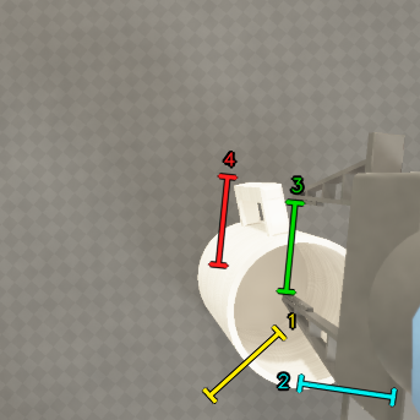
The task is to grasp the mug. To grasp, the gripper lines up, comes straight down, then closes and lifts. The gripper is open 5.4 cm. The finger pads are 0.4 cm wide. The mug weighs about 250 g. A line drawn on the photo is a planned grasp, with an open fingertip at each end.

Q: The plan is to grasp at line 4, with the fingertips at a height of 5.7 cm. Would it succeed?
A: No.
